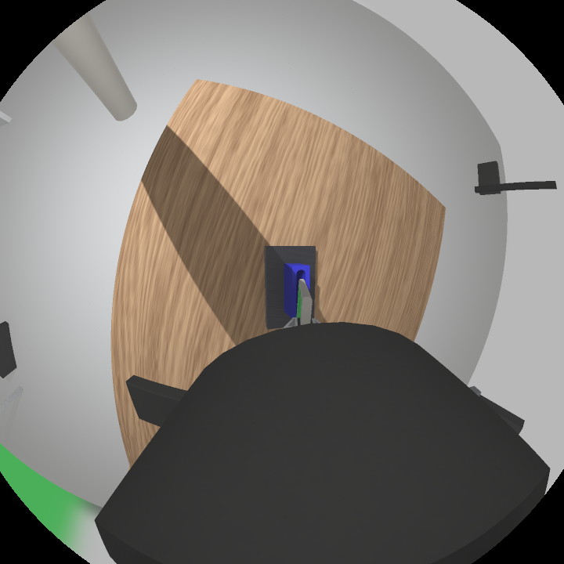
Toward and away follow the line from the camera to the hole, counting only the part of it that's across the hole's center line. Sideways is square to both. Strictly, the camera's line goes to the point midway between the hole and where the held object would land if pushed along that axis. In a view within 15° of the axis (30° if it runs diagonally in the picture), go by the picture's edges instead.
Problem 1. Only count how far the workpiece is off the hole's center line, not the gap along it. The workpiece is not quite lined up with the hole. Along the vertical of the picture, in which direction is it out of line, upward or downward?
Downward
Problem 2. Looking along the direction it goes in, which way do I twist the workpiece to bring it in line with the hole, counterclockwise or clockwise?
Twist it 3° counterclockwise.
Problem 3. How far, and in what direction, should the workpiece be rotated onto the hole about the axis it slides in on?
3 degrees counterclockwise
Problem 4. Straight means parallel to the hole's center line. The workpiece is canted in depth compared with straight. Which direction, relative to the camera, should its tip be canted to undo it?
Toward the camera
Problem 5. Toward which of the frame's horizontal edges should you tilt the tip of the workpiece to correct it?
Toward the bottom edge
